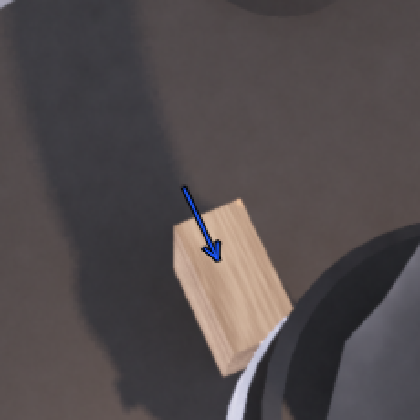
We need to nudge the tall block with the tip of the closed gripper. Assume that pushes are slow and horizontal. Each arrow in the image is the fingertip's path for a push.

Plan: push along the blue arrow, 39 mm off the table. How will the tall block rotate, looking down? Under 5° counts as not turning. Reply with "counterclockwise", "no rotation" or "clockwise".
no rotation
